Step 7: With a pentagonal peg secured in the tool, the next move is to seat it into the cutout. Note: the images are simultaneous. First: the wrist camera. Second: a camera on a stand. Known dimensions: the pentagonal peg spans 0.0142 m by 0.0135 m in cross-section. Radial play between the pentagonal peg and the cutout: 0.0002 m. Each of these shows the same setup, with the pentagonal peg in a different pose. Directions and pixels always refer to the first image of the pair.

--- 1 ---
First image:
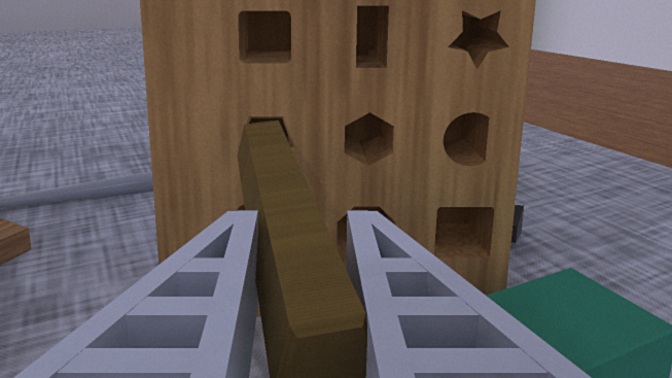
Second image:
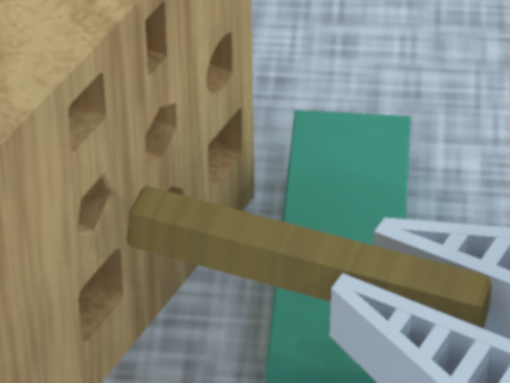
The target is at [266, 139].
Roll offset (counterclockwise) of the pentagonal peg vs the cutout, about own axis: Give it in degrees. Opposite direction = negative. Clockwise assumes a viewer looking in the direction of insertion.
4
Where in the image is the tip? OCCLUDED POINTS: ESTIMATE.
[263, 143]

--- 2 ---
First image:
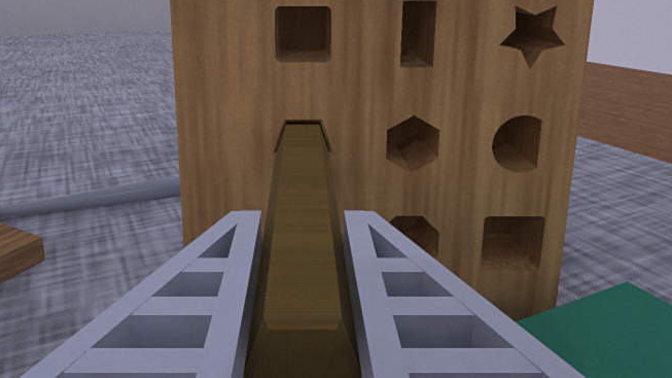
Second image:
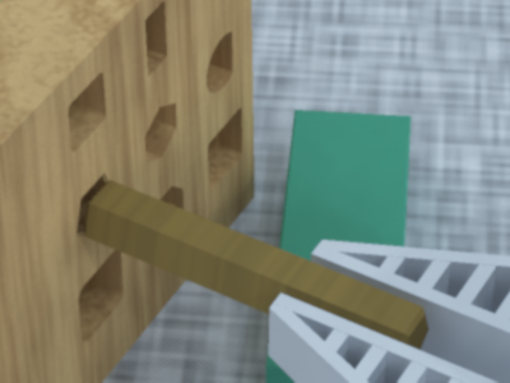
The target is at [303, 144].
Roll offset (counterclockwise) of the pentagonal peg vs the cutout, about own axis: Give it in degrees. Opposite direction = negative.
0
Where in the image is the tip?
[302, 145]

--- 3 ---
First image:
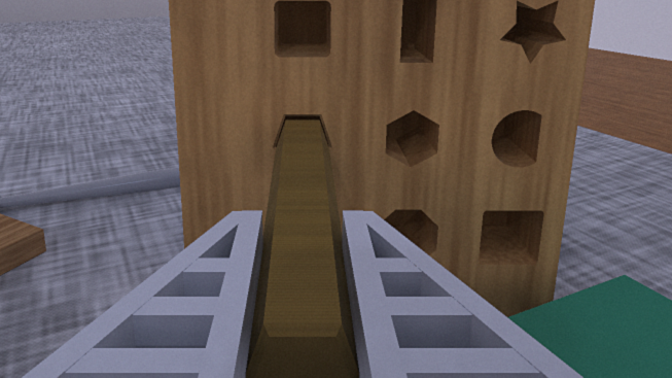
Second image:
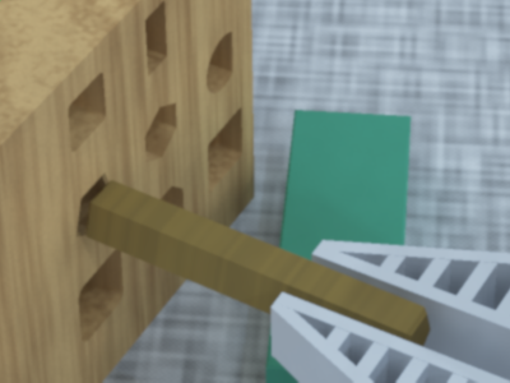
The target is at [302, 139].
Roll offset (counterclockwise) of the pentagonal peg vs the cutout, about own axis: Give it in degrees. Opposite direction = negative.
0
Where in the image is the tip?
[302, 140]

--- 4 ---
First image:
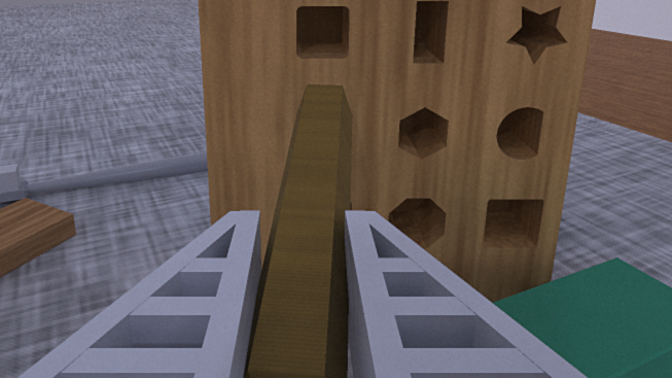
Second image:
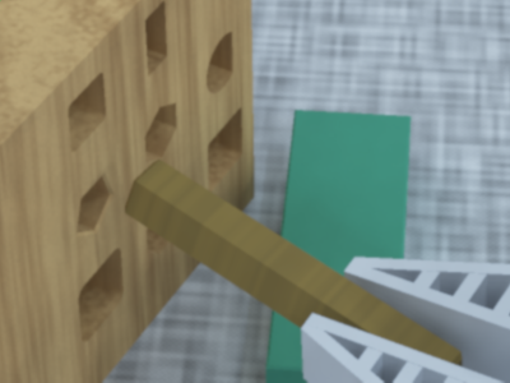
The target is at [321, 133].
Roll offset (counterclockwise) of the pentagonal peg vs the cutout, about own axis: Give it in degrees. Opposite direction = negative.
0
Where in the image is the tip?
[324, 104]
